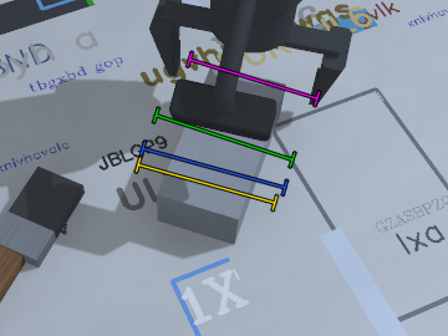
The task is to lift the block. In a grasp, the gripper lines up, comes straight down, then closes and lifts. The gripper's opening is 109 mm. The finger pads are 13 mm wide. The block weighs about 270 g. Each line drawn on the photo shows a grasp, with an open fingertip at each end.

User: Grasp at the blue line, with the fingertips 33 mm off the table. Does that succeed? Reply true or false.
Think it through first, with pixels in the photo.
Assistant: Open fingertips: [142, 148] and [284, 187]
Way in: clear.
The fingers overlap it by 5 mm from their tips.
Width at the pads: 60 mm
Once gripped, the pads press on it head-on.
Weight: about 270 g
Center of mass: [222, 151], 25 mm horizontally from the middle of where it's gripped
The pads can hold that.
Answer: true
